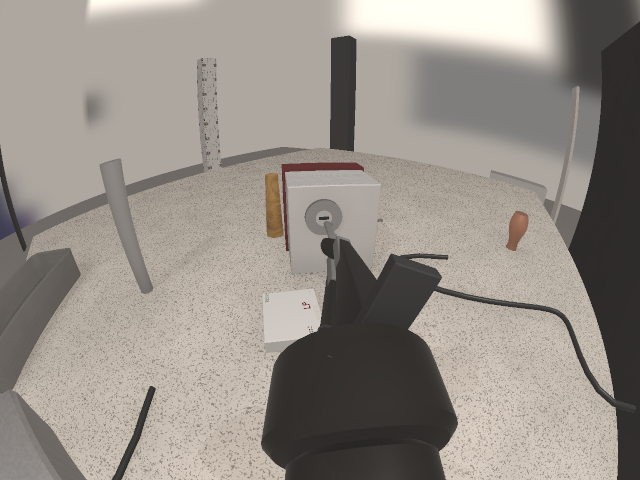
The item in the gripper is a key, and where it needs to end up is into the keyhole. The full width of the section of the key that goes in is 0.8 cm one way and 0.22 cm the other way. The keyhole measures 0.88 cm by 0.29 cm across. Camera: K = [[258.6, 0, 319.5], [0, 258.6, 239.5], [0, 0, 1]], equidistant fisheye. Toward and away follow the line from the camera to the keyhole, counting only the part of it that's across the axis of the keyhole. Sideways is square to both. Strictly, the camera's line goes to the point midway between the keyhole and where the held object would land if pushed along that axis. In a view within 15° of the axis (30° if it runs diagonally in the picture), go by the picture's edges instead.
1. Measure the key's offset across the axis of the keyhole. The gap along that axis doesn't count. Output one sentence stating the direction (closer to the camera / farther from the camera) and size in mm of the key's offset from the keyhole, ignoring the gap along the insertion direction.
The key is 2 mm farther from the camera.
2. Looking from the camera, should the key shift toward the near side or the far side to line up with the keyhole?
Near side
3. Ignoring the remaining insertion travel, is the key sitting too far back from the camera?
Yes.
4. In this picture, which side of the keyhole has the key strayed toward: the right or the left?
It has strayed toward the right.
